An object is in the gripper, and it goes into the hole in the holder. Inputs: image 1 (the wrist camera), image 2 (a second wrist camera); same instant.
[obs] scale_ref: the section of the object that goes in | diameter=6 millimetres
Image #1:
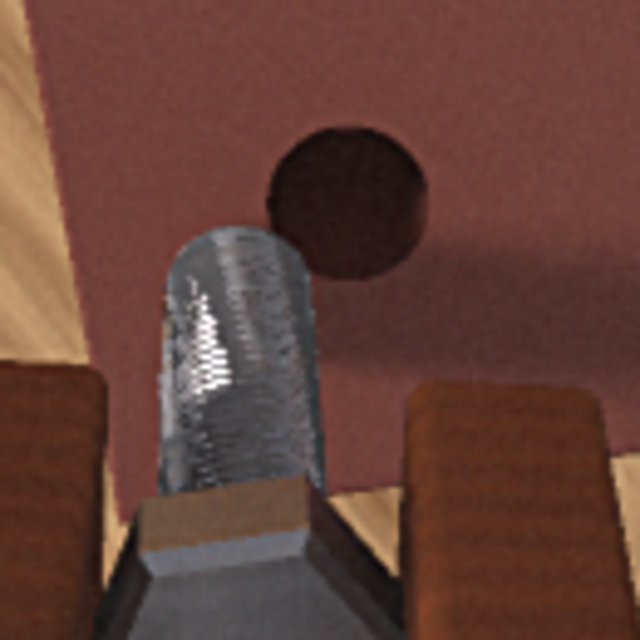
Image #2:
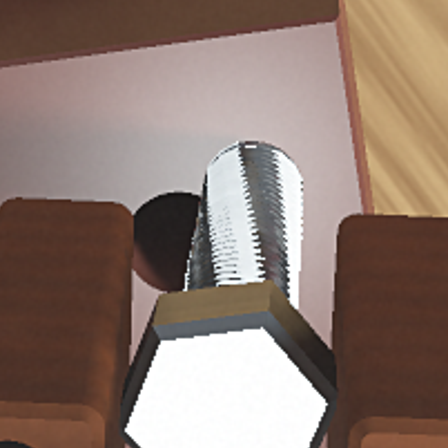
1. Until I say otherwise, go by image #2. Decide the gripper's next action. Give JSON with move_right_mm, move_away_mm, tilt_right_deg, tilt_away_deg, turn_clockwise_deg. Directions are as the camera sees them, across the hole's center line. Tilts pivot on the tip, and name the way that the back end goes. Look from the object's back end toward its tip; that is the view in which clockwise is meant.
{"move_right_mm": -4.1, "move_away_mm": 3.8, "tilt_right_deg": 2, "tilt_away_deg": 2, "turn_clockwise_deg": 0}
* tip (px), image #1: (238, 291)
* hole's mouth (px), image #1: (348, 204)
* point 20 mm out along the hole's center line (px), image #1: (352, 380)
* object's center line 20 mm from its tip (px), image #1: (243, 494)
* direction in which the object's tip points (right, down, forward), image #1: [-0.07, -0.44, 0.90]
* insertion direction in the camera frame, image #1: [-0.04, -0.41, 0.91]
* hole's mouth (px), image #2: (179, 243)
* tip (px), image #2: (253, 188)
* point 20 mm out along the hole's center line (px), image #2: (166, 380)
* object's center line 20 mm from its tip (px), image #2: (239, 307)
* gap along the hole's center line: 0.3 mm
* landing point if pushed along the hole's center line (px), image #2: (253, 186)
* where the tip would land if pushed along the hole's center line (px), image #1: (238, 289)
